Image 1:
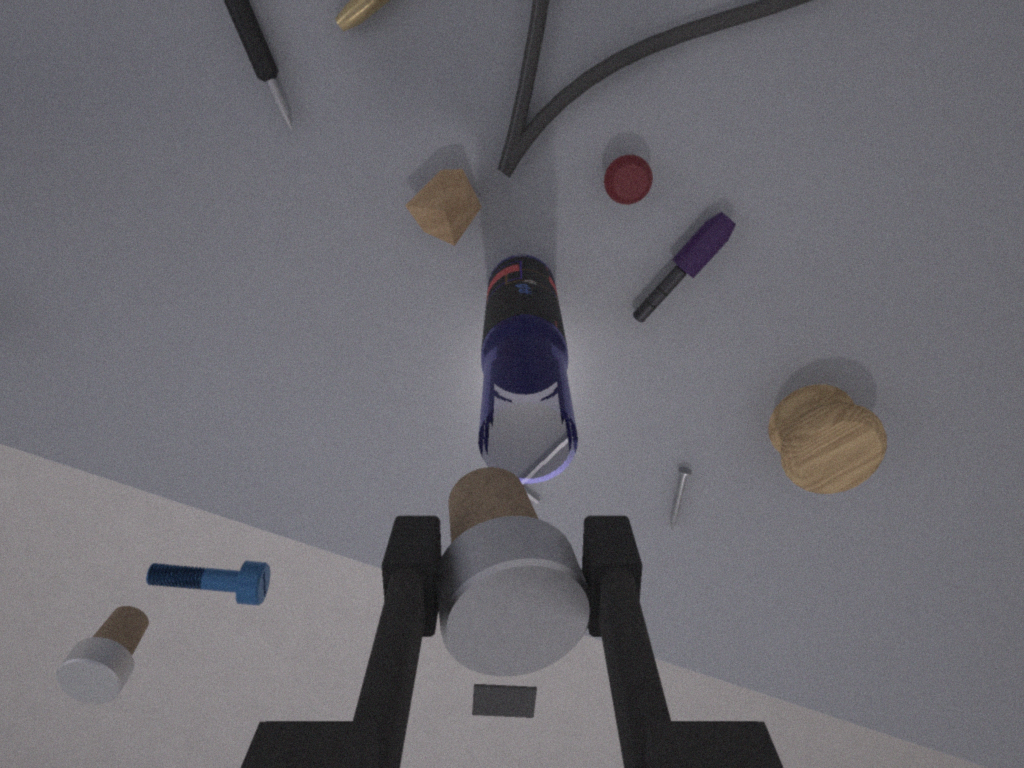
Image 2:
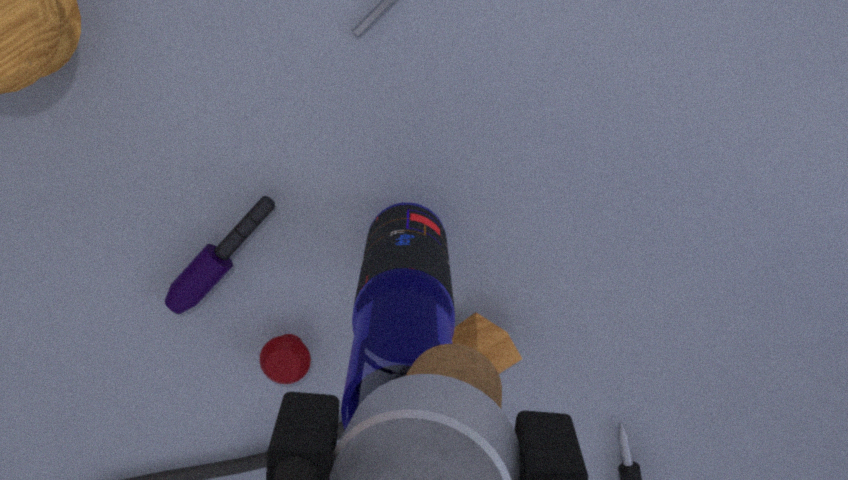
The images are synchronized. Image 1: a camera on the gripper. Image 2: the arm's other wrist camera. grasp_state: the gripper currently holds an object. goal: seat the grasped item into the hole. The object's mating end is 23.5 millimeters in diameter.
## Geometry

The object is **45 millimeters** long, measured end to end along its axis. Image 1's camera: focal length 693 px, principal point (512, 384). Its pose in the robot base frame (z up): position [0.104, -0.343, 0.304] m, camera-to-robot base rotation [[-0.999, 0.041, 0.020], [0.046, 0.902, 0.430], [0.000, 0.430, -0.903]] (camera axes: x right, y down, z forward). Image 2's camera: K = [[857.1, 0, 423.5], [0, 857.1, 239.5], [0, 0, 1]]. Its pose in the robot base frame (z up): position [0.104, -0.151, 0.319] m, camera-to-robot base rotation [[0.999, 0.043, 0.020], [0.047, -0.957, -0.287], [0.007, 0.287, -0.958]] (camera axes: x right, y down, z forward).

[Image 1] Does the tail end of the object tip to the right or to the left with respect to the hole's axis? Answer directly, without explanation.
right
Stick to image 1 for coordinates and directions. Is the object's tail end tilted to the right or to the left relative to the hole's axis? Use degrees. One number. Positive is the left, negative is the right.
-10
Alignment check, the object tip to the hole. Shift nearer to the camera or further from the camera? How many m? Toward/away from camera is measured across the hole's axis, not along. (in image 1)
0.0123 m nearer
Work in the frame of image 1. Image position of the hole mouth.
(528, 441)
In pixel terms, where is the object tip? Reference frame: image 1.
(487, 500)
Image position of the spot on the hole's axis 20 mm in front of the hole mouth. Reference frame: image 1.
(529, 482)
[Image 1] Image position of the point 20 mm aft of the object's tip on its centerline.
(499, 547)
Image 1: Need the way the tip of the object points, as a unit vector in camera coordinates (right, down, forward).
[-0.18, -0.43, 0.88]
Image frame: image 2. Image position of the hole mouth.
(399, 412)
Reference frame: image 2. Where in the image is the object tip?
(454, 388)
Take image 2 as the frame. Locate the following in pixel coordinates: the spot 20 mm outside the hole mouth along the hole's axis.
(397, 457)
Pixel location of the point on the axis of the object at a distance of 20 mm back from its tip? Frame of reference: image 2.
(440, 431)
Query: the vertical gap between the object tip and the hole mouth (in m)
0.0101
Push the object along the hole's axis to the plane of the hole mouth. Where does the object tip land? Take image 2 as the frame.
(452, 368)
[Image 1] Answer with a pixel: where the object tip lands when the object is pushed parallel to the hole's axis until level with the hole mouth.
(488, 479)
